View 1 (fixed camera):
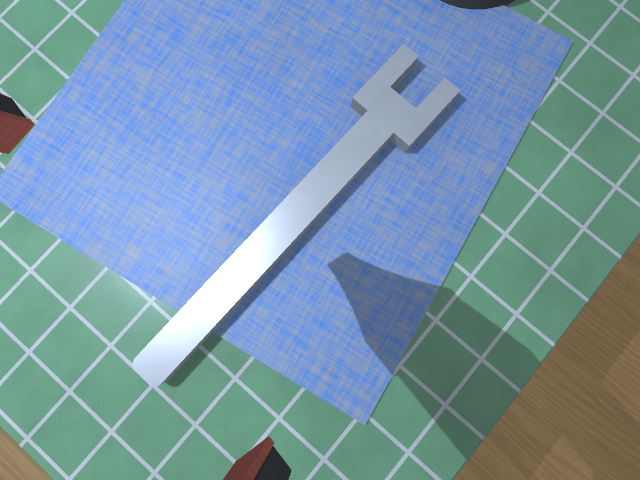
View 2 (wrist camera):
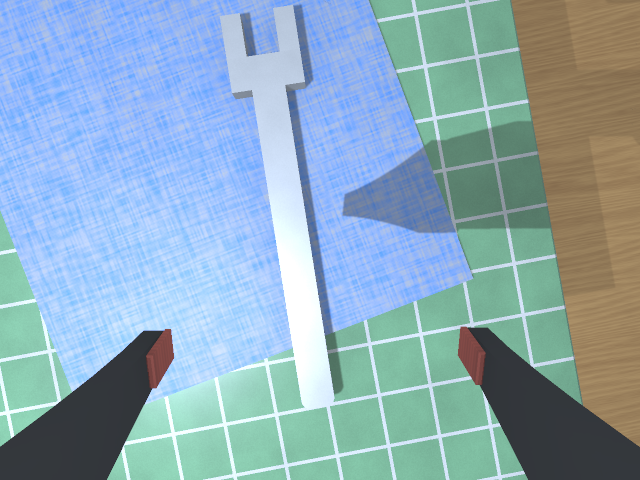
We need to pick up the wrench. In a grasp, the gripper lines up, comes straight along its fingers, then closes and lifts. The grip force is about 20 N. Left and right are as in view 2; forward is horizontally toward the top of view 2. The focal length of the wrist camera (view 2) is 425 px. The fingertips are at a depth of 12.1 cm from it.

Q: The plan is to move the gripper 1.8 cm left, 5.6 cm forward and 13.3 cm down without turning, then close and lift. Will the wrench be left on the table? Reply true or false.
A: false
